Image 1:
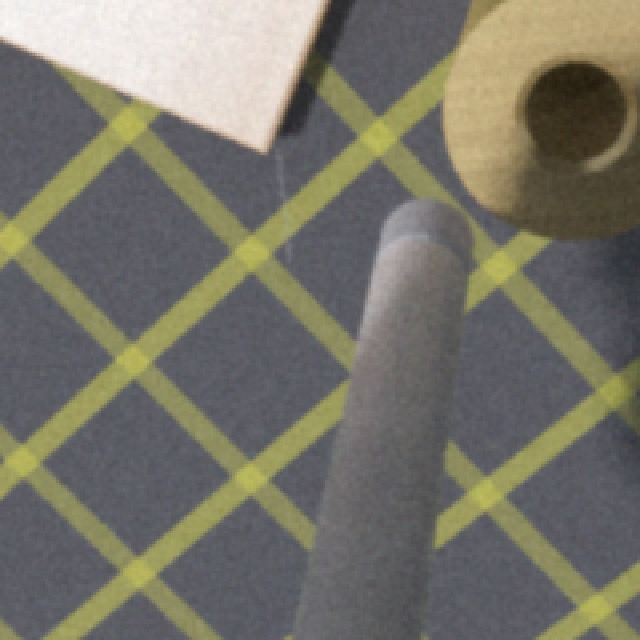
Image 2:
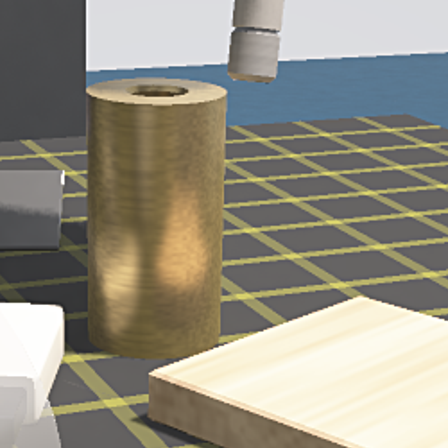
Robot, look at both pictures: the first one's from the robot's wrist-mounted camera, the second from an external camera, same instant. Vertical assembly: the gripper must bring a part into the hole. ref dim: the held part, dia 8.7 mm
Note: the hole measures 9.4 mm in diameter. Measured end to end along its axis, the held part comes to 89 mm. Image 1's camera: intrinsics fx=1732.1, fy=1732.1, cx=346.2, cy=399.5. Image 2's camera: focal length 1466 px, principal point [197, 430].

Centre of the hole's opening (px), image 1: [575, 114]
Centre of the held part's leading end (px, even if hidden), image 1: [428, 235]
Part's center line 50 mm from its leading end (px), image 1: [369, 572]
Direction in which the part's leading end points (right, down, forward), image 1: [0.12, -0.55, 0.82]
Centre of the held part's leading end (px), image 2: [250, 81]
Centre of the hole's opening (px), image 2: [156, 90]
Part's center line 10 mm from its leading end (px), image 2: [257, 22]
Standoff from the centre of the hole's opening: 1 mm
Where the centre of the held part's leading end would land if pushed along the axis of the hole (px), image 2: [250, 85]
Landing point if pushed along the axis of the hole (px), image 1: [429, 232]
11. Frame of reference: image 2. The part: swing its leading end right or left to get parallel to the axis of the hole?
Right
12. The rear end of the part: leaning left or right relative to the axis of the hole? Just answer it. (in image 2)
Right
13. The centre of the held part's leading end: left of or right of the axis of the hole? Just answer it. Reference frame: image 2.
Right
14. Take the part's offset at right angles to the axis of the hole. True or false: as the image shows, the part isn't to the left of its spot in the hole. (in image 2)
True
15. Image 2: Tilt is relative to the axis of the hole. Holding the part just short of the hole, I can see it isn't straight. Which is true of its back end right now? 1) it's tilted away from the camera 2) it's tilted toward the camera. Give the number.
1
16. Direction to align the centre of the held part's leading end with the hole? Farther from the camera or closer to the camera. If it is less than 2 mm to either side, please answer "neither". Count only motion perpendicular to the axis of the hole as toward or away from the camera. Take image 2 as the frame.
Closer
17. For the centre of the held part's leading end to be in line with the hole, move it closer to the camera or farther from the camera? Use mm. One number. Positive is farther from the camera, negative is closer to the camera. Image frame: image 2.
-6
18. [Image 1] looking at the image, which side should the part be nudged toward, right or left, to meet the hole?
right
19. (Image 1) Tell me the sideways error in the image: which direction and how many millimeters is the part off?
Left, 13 mm
